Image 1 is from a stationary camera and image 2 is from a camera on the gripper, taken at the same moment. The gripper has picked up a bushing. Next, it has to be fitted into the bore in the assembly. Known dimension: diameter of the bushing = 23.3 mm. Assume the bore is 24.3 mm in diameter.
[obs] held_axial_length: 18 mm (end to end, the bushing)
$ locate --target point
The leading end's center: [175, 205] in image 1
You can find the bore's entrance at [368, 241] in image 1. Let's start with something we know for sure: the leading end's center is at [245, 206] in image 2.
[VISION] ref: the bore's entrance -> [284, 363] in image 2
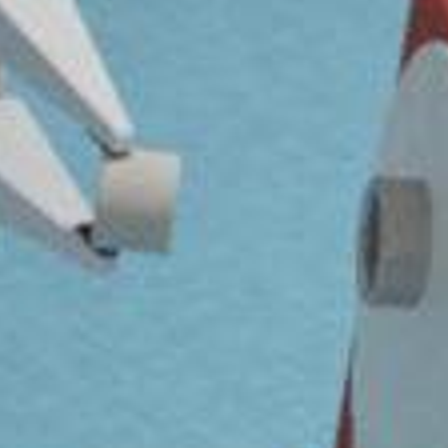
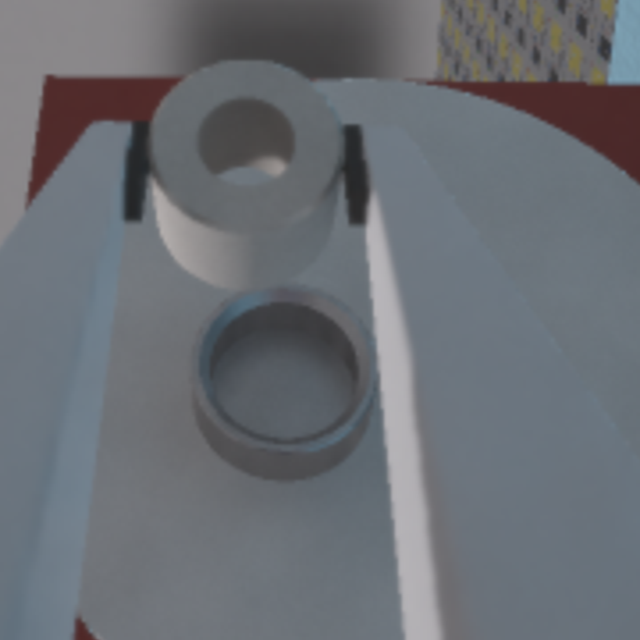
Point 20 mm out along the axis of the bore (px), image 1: [285, 238]
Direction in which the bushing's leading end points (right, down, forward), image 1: [0.99, 0.12, -0.04]
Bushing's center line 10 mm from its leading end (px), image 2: [245, 172]
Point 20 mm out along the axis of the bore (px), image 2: [288, 302]
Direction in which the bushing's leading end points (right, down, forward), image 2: [0.02, 0.48, 0.88]
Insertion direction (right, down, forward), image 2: [0.01, 0.60, 0.80]
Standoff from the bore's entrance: 47 mm
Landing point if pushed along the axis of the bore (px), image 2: [243, 367]
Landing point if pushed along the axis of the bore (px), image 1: [372, 214]
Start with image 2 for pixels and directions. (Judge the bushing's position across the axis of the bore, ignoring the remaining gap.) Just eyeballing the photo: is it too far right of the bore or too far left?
It's too far left.
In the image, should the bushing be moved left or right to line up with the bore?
Right
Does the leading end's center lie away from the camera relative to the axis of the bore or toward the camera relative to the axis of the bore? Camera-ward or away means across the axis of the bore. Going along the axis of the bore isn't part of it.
Toward
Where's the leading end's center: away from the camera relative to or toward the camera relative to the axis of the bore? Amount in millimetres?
1 mm toward
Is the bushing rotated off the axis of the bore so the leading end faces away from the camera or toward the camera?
Away
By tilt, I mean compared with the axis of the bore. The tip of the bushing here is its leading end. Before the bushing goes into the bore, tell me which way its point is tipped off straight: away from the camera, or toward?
Away
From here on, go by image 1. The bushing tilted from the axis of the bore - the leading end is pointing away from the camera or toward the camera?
Toward
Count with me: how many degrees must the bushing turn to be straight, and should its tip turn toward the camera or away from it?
8 degrees, away from the camera.
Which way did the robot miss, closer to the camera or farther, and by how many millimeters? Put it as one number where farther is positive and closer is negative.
-2 mm
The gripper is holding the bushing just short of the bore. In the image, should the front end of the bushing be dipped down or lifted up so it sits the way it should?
up
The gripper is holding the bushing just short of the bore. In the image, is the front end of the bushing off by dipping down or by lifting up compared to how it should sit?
down
